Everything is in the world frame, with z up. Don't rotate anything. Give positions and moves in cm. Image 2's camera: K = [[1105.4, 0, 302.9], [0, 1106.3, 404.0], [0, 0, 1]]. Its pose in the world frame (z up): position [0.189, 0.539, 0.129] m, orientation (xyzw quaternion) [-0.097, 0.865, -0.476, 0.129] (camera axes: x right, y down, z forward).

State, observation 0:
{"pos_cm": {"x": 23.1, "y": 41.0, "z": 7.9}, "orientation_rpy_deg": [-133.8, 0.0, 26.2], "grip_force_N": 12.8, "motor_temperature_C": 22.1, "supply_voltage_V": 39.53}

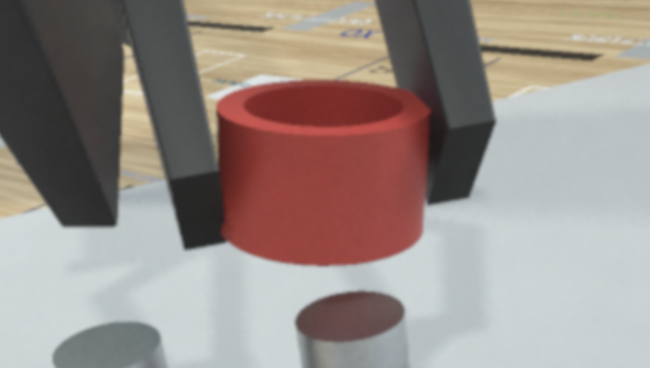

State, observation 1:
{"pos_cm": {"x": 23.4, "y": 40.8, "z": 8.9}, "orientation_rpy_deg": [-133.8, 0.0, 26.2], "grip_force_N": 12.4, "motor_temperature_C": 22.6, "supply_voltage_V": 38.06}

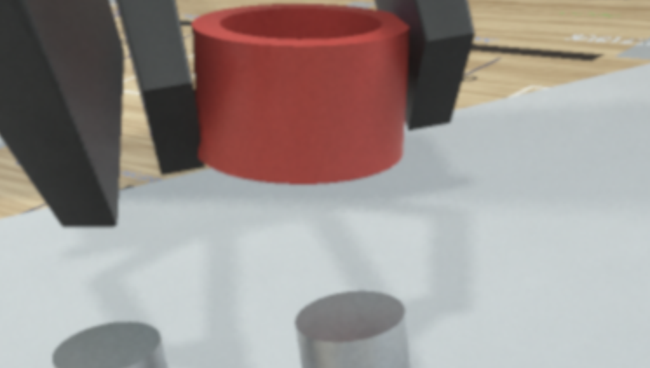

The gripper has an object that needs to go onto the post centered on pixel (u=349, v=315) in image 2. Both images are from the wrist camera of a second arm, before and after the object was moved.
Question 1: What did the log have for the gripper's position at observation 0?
{"x": 23.1, "y": 41.0, "z": 7.9}
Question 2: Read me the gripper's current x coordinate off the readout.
23.4 cm
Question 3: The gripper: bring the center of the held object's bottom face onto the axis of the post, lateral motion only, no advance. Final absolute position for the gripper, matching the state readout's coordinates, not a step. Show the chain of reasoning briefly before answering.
Now at {"x": 23.4, "y": 40.8, "z": 8.9}
Move by {"x": -0.9, "y": 1.4, "z": 0.0}
x: 23.4 - 0.9 = 22.5
y: 40.8 + 1.4 = 42.2
z: 8.9 + 0.0 = 8.9
Answer: {"x": 22.5, "y": 42.2, "z": 8.9}
